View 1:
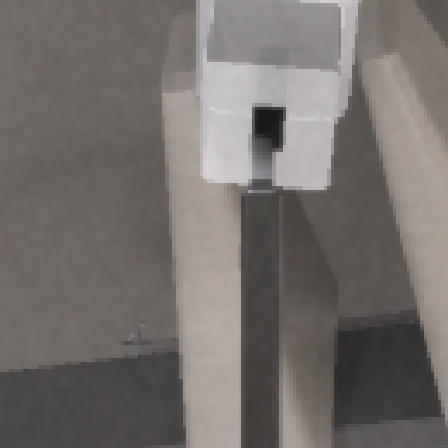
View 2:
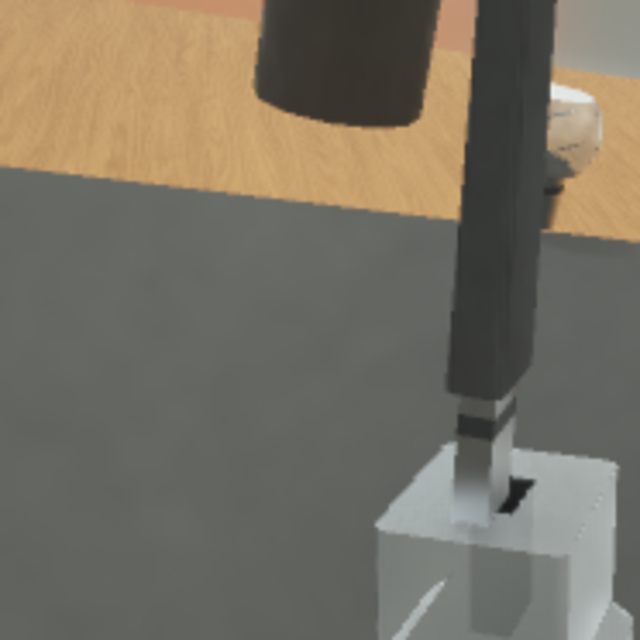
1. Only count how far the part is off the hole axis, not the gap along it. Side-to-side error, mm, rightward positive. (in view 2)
-1.3 mm
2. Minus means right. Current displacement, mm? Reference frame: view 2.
1.3 mm
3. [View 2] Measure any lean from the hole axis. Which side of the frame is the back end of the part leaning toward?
Right
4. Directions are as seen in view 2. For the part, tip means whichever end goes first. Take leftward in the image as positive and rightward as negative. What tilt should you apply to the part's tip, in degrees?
-4°
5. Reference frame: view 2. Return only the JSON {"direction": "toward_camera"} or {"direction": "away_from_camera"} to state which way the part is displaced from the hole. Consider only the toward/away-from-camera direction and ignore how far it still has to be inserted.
{"direction": "toward_camera"}
